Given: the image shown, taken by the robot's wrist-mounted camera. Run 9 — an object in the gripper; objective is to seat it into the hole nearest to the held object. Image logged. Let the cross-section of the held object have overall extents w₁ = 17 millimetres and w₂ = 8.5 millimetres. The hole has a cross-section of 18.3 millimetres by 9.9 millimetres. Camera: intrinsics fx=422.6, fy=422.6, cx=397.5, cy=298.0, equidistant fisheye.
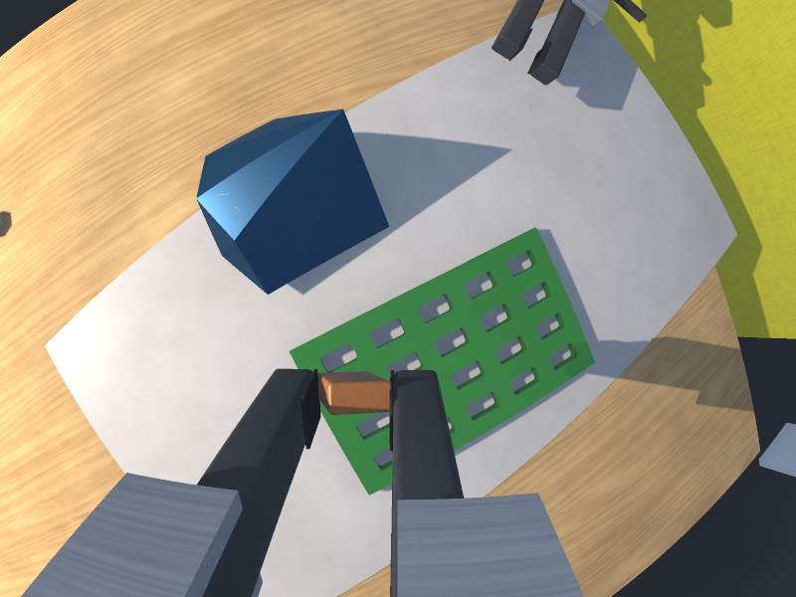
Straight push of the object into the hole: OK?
No. Swing the object's tail end 10° left, pivoting on its leading end. Turn it 27° counterclockwise, as seen from its tail end. Then slide it straight in.

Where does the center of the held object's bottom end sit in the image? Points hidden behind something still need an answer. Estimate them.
(343, 384)

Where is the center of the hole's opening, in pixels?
(338, 358)

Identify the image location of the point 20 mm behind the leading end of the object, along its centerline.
(357, 395)

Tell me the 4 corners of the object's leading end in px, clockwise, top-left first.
(317, 373), (367, 372), (367, 395), (318, 397)

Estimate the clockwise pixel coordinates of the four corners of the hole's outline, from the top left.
(319, 357), (350, 342), (358, 358), (327, 374)

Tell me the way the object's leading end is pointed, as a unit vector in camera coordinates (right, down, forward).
[-0.32, 0.06, 0.95]

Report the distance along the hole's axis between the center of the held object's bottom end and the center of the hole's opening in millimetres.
Can't tell exactly when looking along the axis: about 76 to 99 mm. A side view would settle it.

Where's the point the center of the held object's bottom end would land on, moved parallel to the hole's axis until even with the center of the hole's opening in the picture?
(339, 357)
